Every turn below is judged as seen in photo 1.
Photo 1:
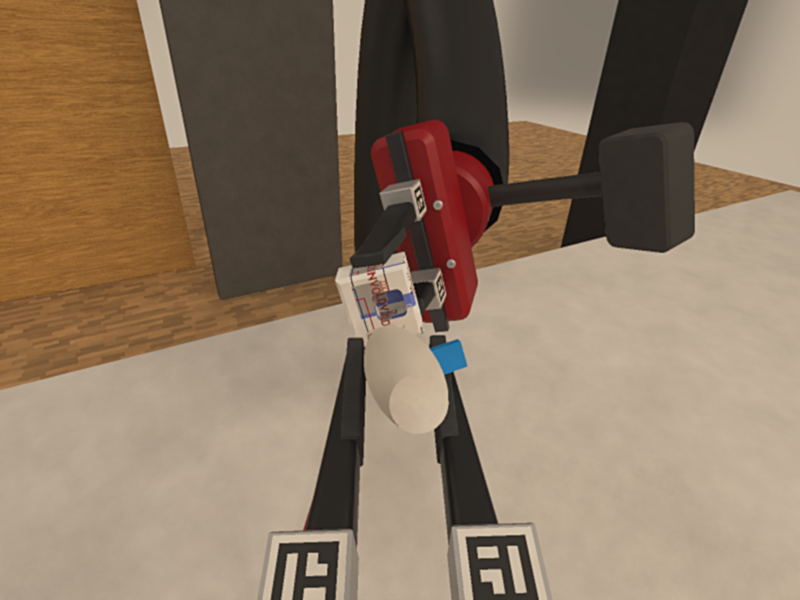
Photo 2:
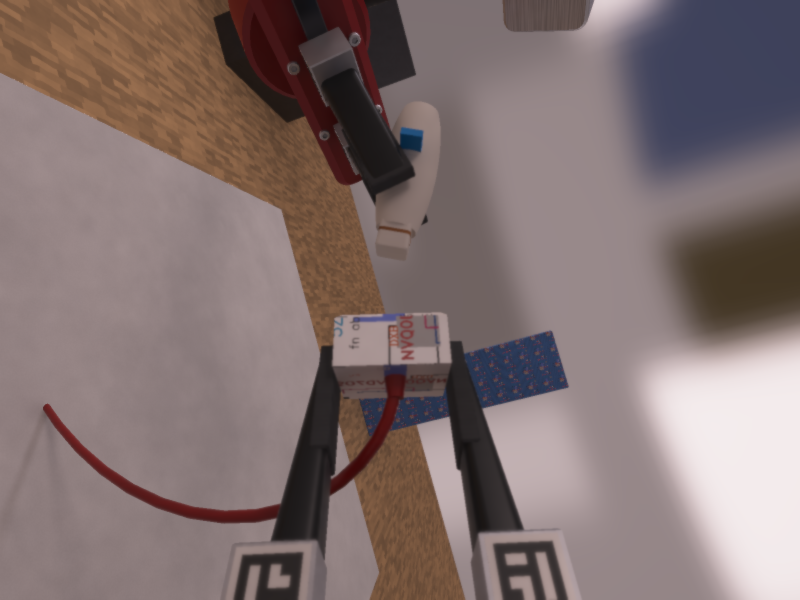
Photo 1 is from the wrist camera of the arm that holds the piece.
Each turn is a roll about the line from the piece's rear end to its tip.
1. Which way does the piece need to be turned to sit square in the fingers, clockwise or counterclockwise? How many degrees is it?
clockwise, 15°
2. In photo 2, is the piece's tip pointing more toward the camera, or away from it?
toward
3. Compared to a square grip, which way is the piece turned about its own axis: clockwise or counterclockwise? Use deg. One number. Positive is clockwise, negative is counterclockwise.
-15
